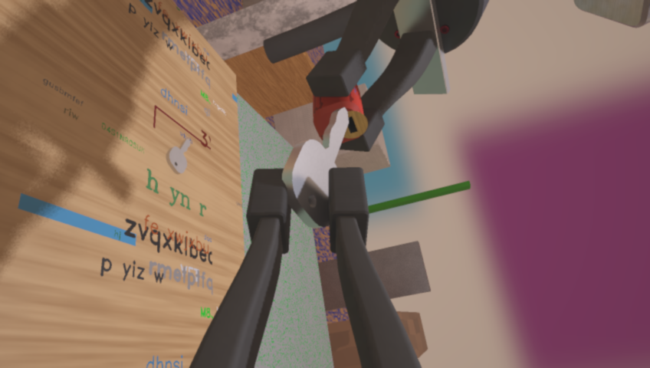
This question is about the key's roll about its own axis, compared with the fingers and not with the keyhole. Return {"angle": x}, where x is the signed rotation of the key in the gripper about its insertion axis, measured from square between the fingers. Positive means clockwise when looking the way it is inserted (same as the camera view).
{"angle": -30}
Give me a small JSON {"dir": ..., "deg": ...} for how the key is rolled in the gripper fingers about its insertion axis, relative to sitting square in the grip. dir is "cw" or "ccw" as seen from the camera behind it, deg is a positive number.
{"dir": "ccw", "deg": 30}
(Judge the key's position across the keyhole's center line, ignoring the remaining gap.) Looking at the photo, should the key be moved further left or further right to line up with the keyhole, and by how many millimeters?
Further right, 2.5 mm
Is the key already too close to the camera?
Yes
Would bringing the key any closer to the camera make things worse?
Yes
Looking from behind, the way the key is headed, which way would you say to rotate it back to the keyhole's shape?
Clockwise.
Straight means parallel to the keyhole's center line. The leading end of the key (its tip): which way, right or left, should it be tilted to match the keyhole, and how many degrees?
Left, 18°
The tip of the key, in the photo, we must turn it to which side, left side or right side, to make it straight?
left
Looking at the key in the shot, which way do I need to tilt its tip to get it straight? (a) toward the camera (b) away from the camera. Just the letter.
b
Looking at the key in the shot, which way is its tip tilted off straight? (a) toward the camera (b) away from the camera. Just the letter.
a
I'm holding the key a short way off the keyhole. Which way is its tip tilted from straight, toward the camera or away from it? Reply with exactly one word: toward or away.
toward
